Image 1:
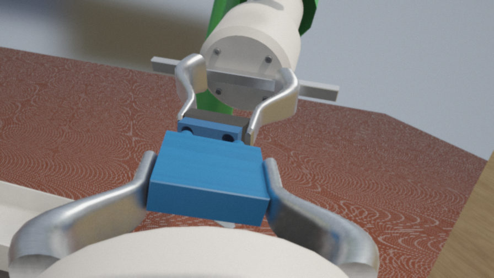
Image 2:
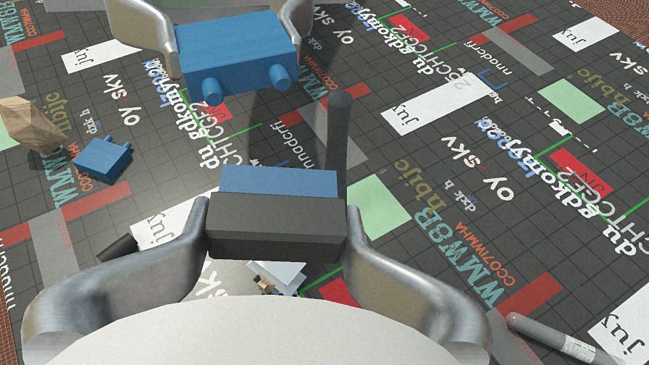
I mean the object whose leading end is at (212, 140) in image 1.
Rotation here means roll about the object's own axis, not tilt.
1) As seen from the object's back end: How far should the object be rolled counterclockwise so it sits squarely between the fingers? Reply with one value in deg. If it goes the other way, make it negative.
8
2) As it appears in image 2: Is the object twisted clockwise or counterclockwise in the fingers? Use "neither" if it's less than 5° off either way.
counterclockwise
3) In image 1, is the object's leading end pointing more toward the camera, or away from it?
away
